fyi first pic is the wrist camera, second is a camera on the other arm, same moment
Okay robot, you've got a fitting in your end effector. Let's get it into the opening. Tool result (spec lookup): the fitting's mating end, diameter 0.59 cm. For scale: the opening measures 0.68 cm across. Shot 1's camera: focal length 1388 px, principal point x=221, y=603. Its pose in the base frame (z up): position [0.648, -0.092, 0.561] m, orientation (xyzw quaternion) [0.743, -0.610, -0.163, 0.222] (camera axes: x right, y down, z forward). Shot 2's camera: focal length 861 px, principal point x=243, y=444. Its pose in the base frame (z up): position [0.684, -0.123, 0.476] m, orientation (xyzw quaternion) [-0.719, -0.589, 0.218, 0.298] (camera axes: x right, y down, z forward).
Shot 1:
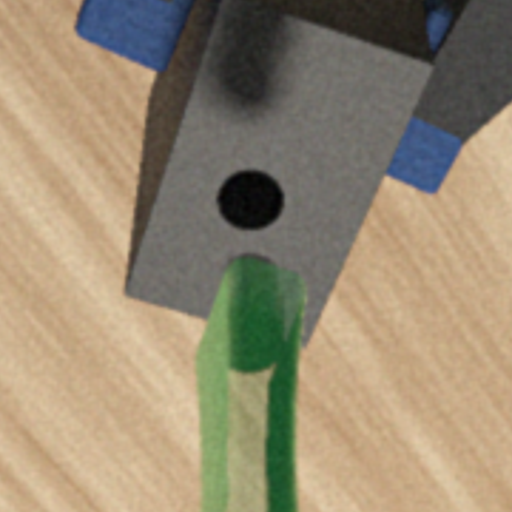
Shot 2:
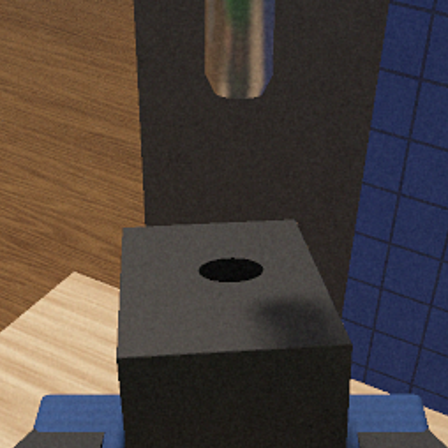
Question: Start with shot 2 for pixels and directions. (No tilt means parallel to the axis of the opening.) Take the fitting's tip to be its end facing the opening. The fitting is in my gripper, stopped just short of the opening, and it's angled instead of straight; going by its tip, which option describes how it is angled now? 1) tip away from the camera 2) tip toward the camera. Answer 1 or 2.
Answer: 1

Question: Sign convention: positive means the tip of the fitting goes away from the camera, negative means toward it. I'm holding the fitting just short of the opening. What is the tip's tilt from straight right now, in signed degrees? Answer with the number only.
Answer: 4

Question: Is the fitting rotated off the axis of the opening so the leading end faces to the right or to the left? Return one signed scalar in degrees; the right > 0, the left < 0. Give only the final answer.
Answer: -2

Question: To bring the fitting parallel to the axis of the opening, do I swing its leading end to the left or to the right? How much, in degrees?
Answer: Right, 2 degrees

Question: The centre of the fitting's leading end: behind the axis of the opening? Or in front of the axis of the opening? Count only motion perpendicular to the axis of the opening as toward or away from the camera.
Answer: In front
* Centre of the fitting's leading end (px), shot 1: x=249, y=275
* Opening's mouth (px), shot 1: x=250, y=200
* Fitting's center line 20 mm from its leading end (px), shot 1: x=248, y=399
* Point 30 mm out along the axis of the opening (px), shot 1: x=248, y=382
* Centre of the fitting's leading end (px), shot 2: x=238, y=91
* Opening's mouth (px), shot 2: x=231, y=269
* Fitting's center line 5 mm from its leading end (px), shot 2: x=239, y=31
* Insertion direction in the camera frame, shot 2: [0.01, 0.84, 0.55]
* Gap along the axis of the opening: 17.9 mm
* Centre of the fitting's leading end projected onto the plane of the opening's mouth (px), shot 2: x=241, y=278
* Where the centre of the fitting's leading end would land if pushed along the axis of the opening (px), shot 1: x=250, y=175
